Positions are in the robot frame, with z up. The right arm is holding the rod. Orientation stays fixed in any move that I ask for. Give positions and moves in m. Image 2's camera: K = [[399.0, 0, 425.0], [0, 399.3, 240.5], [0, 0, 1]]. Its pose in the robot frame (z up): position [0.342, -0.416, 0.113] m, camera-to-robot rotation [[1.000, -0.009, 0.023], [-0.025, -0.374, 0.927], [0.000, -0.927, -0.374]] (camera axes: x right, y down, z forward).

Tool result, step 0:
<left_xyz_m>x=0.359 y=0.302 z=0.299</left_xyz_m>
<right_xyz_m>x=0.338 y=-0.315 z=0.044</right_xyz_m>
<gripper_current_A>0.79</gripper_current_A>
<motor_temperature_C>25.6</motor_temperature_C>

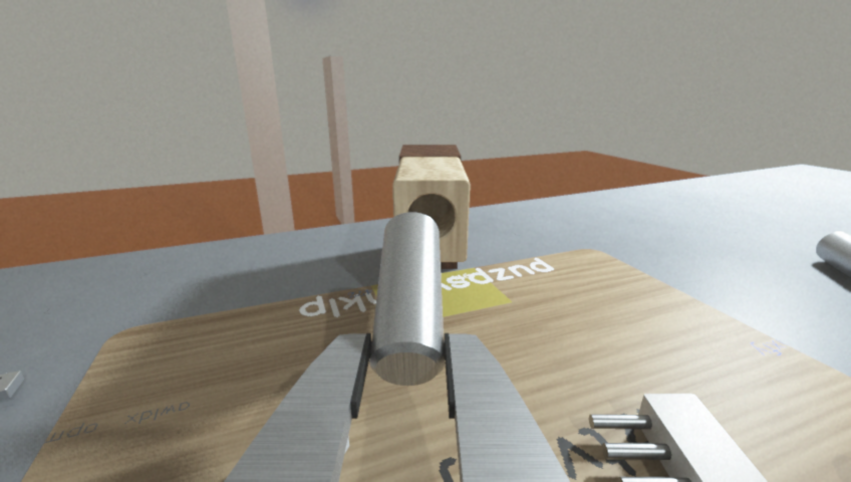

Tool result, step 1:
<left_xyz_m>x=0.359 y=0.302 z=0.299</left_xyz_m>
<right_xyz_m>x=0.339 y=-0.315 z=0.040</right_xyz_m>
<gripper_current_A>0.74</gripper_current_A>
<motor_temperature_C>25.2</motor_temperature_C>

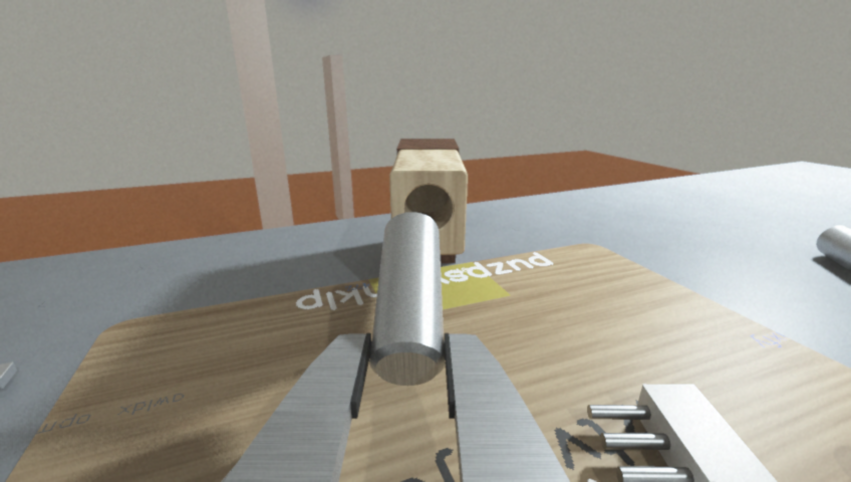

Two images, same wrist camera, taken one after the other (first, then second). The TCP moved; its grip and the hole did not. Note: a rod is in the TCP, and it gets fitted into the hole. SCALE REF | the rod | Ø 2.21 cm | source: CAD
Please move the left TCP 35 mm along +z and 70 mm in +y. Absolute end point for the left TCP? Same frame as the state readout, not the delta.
x=0.359 y=0.372 z=0.334
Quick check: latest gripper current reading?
0.74 A
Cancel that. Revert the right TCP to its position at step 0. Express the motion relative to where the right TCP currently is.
x=-0.001 y=0.000 z=0.004
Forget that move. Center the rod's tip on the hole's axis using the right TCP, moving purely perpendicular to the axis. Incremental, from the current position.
x=0.007 y=0.000 z=0.000
